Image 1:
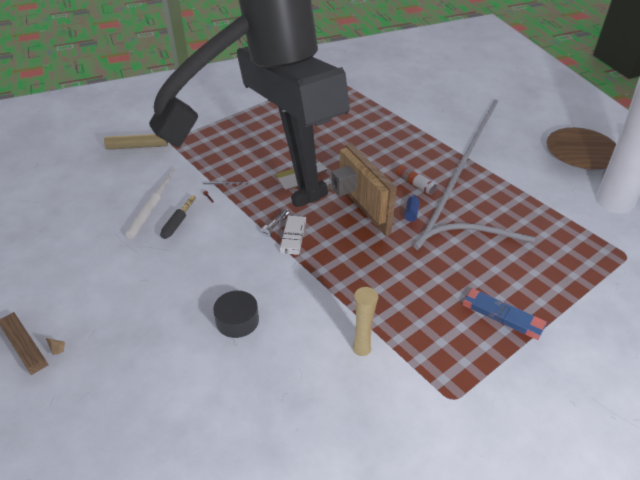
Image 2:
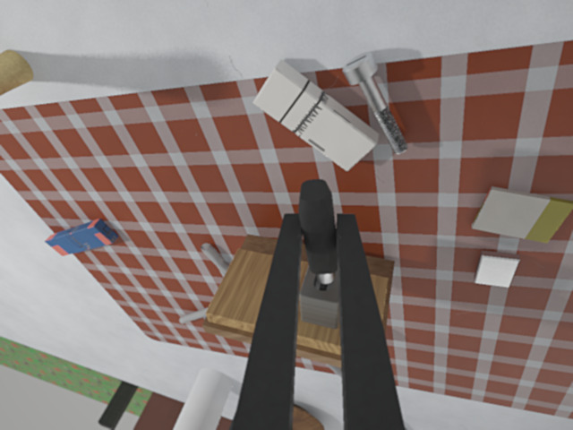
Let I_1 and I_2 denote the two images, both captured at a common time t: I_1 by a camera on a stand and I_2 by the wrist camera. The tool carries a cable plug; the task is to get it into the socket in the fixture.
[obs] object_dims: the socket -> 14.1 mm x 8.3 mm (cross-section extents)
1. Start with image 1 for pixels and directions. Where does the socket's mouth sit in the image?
(335, 184)

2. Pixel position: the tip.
(330, 184)

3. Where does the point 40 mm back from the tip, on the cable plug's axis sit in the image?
(298, 198)

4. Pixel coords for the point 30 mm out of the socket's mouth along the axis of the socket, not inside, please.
(310, 192)

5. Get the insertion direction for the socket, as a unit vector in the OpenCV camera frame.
[0.88, -0.33, 0.34]

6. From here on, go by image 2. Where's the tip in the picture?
(325, 271)

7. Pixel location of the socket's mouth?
(324, 277)

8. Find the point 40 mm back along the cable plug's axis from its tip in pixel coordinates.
(315, 202)

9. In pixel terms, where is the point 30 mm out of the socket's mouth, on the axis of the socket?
(324, 231)

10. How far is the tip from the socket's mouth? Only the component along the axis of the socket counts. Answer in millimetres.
5.2 mm

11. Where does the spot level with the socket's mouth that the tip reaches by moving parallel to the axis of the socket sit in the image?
(325, 278)

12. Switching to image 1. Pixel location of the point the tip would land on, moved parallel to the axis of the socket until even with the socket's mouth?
(334, 183)

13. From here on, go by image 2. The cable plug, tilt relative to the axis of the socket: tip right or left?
right

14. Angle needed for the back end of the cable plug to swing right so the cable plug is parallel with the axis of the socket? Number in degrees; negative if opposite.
6

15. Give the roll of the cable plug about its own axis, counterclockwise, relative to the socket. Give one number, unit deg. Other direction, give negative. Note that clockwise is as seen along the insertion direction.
13

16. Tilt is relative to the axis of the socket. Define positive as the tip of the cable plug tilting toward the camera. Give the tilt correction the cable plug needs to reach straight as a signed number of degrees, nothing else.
-2

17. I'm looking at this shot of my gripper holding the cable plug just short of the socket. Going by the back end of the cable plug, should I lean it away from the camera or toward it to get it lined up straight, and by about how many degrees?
Toward the camera, 2°

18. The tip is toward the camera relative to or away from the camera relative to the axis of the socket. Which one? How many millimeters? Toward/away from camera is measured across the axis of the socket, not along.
toward, 0.6 mm
